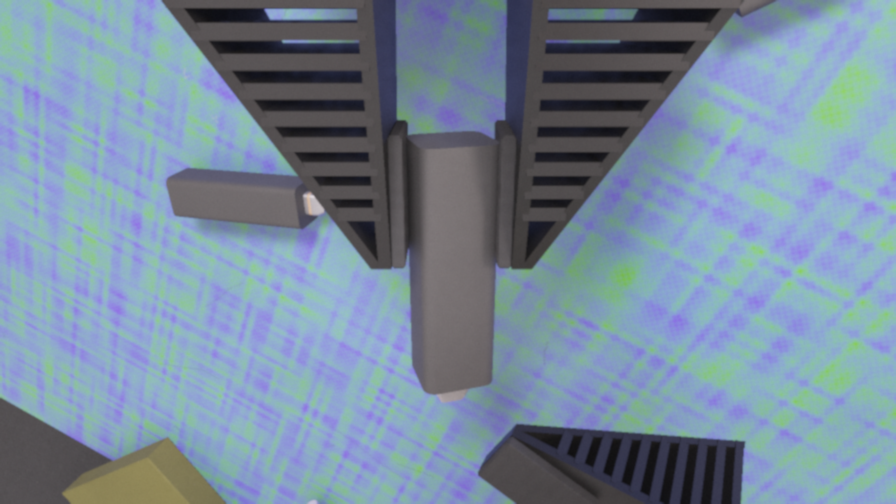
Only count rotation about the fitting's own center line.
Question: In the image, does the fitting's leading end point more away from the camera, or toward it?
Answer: away
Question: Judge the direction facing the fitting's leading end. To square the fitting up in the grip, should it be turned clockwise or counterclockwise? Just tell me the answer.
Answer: counterclockwise
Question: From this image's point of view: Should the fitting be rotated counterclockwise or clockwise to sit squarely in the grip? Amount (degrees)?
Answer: clockwise, 17°
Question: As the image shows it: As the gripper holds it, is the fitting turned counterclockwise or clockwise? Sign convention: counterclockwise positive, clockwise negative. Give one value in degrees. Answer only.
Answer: 17
